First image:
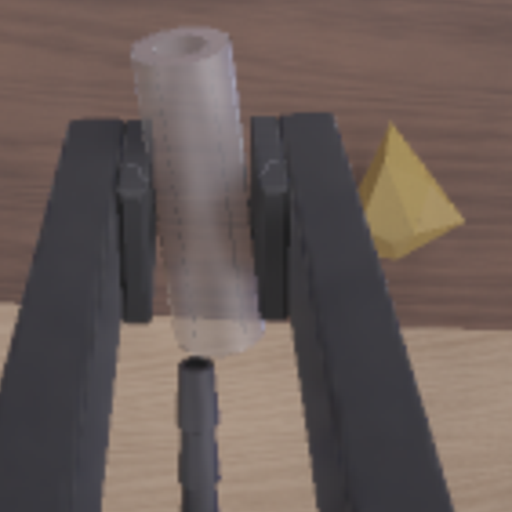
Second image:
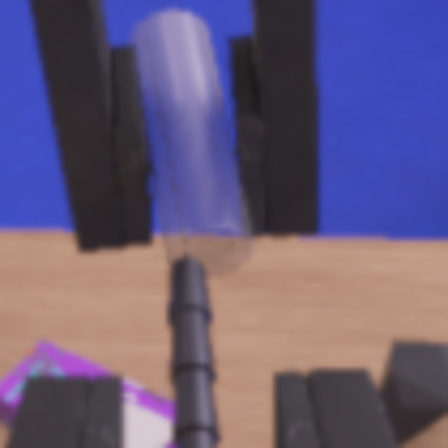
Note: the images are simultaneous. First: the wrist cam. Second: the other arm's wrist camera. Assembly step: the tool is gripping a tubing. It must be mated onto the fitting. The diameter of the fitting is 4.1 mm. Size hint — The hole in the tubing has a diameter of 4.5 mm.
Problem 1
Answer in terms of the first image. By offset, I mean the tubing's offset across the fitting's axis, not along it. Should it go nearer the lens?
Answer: Yes
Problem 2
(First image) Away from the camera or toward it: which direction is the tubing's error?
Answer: Away from the camera.
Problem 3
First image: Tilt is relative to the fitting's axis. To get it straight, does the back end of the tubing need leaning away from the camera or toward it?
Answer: Away from the camera
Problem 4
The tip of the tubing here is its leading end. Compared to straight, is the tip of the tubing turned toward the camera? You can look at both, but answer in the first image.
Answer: No
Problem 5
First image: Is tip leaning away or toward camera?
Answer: away
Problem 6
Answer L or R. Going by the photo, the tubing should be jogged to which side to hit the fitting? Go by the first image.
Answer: L
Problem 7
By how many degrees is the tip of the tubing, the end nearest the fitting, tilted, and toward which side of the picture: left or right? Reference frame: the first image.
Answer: 6° to the right
